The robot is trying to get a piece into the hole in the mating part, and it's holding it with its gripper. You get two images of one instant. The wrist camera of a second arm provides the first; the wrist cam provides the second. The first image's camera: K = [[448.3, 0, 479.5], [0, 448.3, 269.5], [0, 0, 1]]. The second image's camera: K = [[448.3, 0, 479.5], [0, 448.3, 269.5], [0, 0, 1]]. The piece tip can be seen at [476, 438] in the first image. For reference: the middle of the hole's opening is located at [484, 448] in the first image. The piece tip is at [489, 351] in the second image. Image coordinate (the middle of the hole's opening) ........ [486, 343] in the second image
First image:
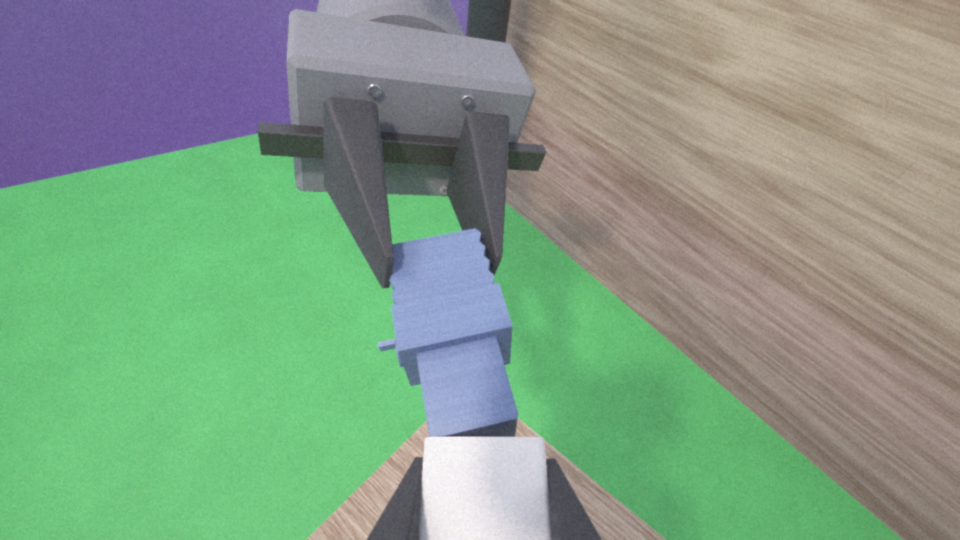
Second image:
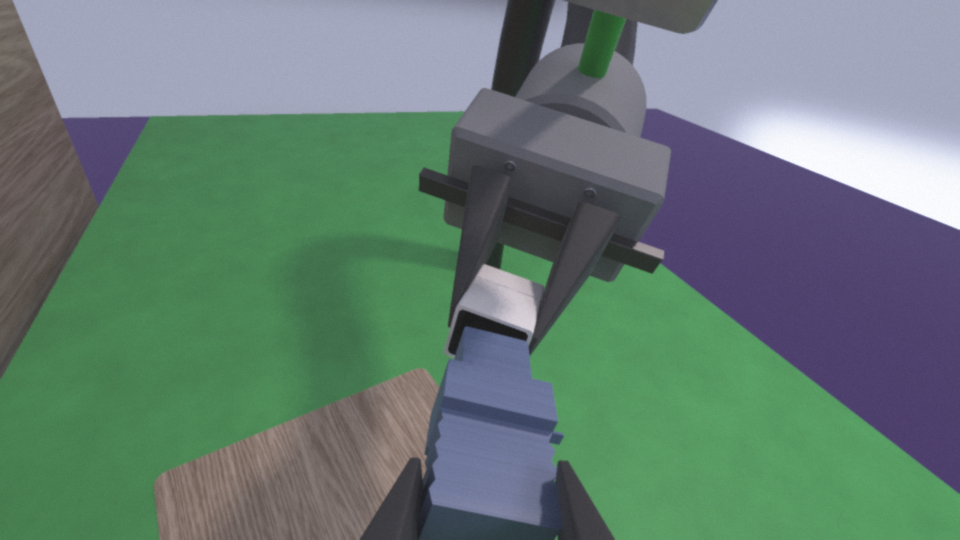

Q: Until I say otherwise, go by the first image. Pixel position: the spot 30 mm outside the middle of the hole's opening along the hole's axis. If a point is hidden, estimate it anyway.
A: [483, 338]

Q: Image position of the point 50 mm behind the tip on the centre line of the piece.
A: [441, 280]

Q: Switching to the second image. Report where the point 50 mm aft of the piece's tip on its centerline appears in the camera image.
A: [488, 483]

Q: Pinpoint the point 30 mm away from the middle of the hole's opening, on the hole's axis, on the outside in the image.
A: [463, 398]

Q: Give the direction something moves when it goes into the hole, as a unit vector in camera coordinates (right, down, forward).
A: [0.23, -0.38, 0.89]

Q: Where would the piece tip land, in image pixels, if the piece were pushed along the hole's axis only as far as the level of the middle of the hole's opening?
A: [491, 346]

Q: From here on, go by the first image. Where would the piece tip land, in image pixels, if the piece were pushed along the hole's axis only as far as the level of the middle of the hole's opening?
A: [476, 449]

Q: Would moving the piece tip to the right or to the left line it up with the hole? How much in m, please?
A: Right, 0.0020 m

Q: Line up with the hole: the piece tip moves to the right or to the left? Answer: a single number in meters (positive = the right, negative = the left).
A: 0.0020

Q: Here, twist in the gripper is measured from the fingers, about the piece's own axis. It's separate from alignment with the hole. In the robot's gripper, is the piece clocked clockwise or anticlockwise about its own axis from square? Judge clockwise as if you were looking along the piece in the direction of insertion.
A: Clockwise

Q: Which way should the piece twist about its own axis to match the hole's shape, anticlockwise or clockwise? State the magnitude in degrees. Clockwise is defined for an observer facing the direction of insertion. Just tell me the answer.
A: Anticlockwise, 1 degree

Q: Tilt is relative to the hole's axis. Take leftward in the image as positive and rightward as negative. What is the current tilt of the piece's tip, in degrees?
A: -13°

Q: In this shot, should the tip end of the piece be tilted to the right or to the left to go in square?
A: It should be tilted to the left.

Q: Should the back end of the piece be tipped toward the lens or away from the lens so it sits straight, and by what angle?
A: Toward the lens, 2°

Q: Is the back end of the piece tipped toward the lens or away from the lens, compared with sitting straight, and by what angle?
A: Away from the lens, 2°

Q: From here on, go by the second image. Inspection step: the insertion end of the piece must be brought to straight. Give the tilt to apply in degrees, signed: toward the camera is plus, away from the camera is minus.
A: -2°

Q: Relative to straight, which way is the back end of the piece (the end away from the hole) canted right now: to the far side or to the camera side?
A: Far side
